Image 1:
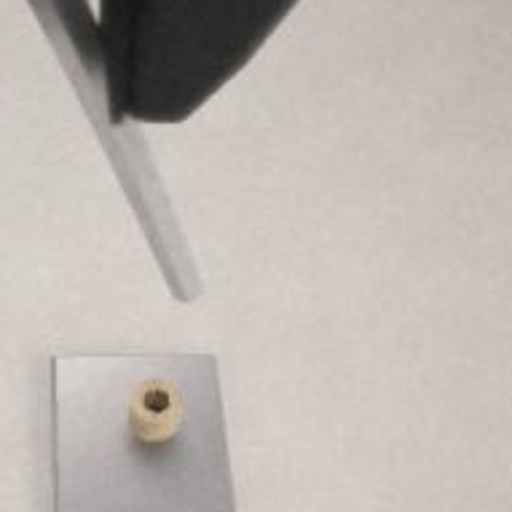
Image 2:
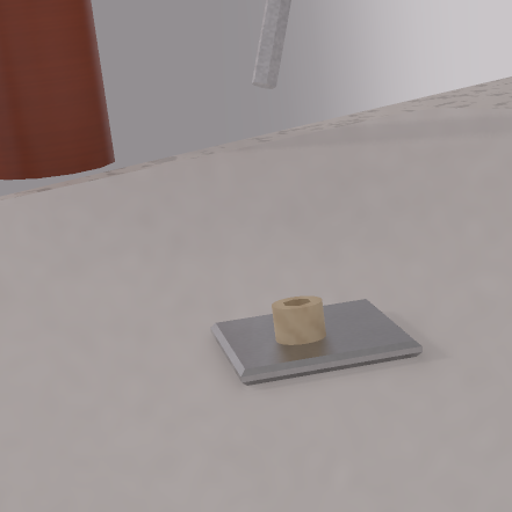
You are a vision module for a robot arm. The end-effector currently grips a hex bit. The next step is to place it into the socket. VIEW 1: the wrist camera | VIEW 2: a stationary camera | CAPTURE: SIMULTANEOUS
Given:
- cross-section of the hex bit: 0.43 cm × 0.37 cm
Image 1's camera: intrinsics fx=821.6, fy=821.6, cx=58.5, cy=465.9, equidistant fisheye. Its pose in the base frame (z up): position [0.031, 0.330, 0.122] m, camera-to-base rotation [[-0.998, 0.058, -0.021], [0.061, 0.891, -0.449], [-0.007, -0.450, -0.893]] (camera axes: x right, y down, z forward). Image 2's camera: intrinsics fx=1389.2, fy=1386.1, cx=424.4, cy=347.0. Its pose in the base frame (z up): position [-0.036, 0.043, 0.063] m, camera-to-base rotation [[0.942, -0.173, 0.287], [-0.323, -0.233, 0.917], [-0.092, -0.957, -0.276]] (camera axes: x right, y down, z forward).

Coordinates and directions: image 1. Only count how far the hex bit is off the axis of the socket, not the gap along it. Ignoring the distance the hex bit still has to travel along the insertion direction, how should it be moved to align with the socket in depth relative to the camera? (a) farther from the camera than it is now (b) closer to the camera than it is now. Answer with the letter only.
a
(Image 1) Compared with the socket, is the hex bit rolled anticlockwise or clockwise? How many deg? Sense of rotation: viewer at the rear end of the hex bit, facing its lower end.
Hard to tell from this view: somewhere between 25 deg clockwise and 4 deg anticlockwise. A closer look or another angle would help.
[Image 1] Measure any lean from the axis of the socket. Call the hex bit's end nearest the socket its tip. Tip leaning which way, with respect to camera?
Away from the camera.
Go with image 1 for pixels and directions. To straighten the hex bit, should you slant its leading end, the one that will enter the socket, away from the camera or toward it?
toward
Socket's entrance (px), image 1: (156, 400)
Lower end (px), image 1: (187, 289)
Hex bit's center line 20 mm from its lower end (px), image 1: (150, 201)
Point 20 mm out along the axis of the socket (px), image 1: (169, 327)
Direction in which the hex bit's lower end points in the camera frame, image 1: [0.33, 0.26, 0.91]
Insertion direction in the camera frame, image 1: [0.01, 0.45, 0.89]
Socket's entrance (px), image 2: (296, 302)
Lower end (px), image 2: (263, 86)
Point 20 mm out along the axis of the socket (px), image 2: (282, 183)
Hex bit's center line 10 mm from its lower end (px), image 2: (274, 25)
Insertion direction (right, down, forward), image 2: [0.09, 0.96, 0.28]
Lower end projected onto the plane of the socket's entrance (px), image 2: (289, 295)
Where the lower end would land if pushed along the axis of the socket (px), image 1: (160, 429)
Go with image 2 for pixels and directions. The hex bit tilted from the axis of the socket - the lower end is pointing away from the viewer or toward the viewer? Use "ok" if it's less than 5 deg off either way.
Toward
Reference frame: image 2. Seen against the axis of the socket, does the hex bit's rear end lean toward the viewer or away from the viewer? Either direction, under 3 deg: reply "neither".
Away
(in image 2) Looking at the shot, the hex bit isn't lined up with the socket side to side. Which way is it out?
Left
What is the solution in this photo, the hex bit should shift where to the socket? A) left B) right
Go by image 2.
B
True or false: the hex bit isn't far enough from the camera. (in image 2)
False
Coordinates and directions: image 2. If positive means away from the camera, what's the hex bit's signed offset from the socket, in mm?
+5.3 mm
